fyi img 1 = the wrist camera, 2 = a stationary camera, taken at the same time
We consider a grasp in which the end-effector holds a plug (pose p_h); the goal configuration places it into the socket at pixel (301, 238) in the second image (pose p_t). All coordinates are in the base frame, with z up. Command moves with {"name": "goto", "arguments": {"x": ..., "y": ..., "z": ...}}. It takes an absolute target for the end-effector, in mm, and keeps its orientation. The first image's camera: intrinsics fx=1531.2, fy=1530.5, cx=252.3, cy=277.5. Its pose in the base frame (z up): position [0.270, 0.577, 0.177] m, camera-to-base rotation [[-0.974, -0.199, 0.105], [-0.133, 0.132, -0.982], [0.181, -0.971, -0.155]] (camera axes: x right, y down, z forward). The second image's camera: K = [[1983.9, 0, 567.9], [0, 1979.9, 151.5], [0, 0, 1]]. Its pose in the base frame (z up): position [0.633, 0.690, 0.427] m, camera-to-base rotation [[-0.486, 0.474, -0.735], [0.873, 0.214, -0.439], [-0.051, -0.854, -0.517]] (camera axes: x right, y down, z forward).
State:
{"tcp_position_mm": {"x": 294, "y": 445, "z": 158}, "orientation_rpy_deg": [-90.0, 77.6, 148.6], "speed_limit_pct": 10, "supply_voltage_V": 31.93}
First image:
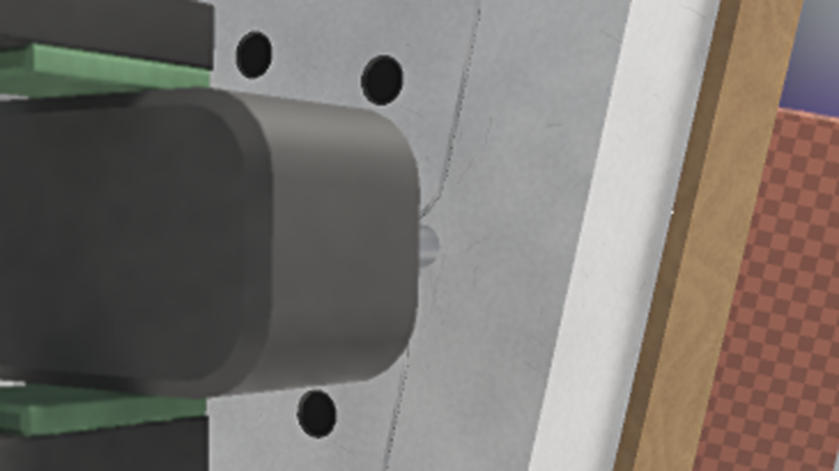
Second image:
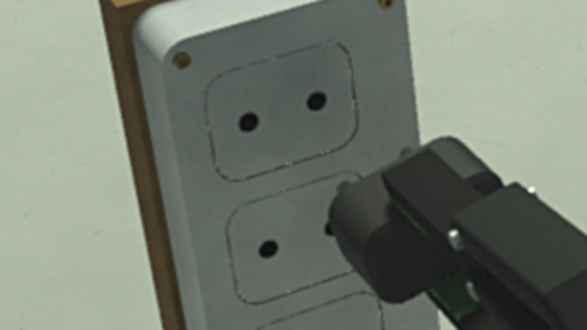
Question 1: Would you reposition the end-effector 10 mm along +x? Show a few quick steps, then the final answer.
Now at {"x": 294, "y": 445, "z": 158}
Move by {"x": 10, "y": 0, "z": 0}
x: 294 + 10 = 304
y: 445 + 0 = 445
z: 158 + 0 = 158
Answer: {"name": "goto", "arguments": {"x": 304, "y": 445, "z": 158}}
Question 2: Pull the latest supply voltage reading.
31.93 V
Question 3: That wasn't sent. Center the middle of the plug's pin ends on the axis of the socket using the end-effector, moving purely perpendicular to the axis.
{"name": "goto", "arguments": {"x": 309, "y": 436, "z": 136}}
